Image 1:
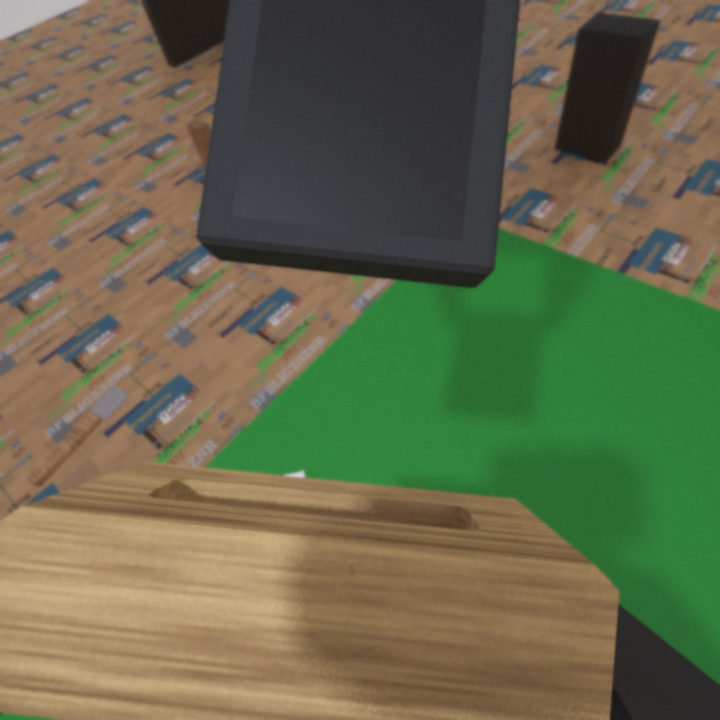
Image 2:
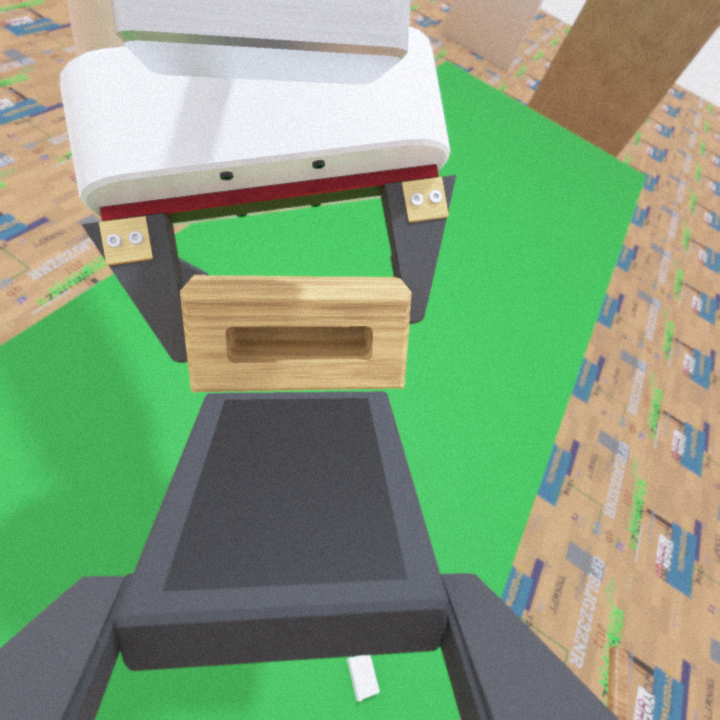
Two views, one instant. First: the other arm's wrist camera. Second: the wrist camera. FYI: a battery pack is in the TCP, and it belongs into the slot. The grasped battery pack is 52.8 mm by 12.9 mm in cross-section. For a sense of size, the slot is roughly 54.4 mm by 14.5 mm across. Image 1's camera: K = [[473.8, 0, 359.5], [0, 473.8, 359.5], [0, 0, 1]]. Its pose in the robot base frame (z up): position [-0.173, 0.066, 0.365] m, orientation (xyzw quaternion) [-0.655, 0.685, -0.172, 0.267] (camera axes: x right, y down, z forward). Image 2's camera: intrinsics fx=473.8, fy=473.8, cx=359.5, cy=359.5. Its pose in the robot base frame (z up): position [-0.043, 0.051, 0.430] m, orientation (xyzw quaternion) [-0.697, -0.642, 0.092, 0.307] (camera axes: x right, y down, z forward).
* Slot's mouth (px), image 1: [316, 502]
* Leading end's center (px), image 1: [344, 267]
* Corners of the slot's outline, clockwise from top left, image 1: [141, 496], [178, 477], [464, 506], [483, 531]
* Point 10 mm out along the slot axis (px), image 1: [321, 444]
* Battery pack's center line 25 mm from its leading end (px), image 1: [360, 138]
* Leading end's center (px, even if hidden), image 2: [298, 409]
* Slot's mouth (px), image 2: [300, 344]
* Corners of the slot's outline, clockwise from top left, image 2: [224, 326], [373, 326], [371, 361], [227, 363]
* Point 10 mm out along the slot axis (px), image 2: [300, 354]
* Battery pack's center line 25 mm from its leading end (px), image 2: [296, 461]
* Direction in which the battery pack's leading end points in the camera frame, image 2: [-0.09, -0.43, 0.90]
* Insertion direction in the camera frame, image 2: [-0.11, -0.39, 0.91]
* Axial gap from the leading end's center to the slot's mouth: 42 mm
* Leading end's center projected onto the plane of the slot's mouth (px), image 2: [299, 354]
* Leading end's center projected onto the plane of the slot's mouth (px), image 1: [322, 496]
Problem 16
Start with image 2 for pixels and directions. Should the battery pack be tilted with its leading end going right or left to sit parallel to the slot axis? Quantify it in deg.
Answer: 1 deg left
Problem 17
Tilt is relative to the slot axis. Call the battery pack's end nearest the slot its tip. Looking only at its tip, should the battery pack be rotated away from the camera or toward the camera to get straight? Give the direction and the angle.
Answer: Away from the camera, 2°
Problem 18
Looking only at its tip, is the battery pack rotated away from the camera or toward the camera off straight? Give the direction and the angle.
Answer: Toward the camera, 2°
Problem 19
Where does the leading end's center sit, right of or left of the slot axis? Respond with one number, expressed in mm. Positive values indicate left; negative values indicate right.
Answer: 1
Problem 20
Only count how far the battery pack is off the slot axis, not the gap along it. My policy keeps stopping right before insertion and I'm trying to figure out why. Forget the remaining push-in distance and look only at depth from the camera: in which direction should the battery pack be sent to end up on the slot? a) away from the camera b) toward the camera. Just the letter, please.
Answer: b
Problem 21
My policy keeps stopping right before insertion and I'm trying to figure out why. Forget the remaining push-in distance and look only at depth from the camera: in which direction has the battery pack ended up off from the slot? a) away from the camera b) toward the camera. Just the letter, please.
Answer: a
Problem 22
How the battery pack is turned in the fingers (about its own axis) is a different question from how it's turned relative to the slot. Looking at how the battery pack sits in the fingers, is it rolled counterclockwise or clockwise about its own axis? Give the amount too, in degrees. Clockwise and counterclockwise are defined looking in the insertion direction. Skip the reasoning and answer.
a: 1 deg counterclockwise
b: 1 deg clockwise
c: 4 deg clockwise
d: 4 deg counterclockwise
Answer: d
